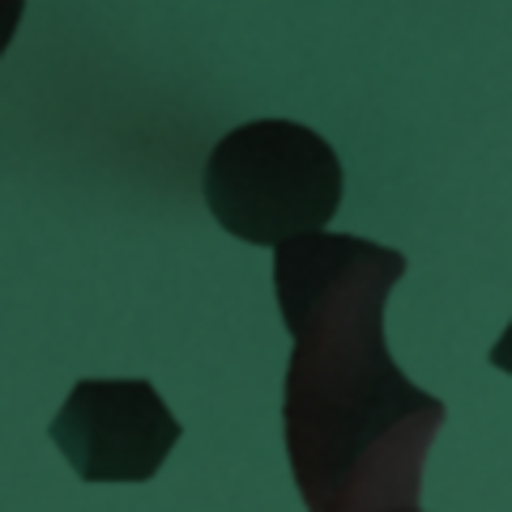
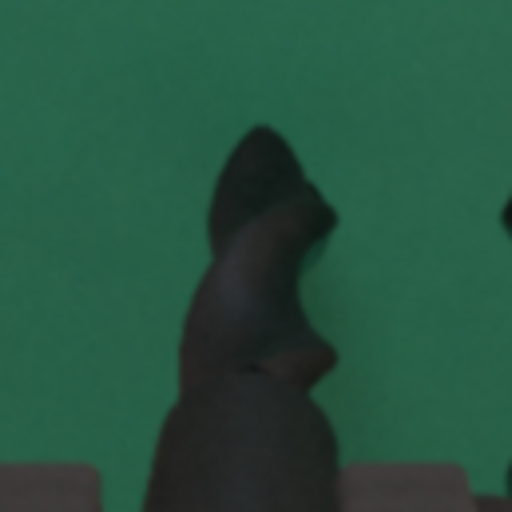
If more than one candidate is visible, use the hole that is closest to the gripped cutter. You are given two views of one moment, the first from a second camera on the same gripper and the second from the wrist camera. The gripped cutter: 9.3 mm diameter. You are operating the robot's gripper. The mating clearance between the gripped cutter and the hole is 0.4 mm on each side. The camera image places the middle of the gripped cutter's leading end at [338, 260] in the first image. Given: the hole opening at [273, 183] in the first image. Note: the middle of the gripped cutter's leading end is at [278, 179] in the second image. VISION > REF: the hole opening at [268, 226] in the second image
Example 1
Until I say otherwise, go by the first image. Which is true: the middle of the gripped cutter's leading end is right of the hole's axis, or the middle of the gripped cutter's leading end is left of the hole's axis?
Right

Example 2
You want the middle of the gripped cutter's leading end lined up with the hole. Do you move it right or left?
Left

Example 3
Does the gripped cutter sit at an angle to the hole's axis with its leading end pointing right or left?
Left

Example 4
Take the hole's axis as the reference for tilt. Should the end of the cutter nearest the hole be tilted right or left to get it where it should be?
right
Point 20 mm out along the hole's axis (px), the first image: [271, 304]

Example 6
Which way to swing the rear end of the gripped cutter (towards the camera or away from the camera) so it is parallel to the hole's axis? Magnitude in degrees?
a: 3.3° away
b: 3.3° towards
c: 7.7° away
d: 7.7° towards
a

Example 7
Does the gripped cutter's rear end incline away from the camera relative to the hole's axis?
No
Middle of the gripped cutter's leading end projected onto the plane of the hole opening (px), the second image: [276, 157]
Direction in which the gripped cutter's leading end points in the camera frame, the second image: [0.07, -0.25, 0.97]
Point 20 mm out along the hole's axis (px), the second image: [276, 324]
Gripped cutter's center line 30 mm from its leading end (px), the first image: [371, 457]

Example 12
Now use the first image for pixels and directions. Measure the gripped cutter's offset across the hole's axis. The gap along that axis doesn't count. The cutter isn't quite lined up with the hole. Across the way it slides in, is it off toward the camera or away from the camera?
away

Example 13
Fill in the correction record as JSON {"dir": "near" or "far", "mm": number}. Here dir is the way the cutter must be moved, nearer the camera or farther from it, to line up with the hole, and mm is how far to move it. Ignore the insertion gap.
{"dir": "near", "mm": 3.7}
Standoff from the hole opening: 5.5 mm
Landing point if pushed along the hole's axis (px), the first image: [336, 229]
